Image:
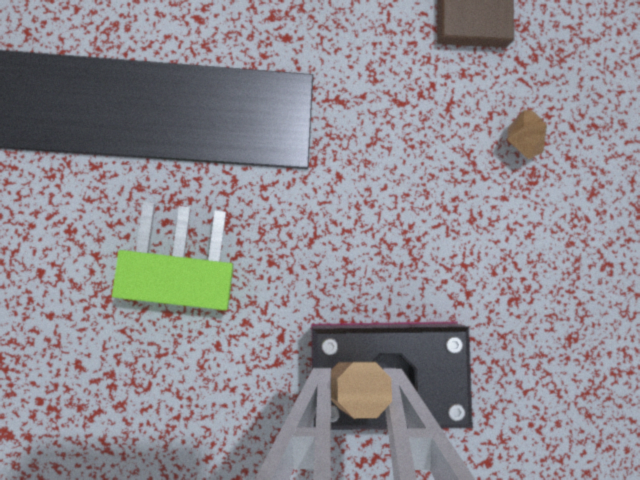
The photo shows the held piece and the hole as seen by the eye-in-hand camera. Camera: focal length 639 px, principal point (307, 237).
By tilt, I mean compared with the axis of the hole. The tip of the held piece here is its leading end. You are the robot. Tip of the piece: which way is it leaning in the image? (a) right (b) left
b
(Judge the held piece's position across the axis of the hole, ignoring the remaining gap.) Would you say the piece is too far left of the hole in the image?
Yes
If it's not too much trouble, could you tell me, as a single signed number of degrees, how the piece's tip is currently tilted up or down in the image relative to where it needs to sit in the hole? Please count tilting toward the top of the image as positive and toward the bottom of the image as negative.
-6°
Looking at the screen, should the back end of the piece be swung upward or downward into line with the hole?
downward
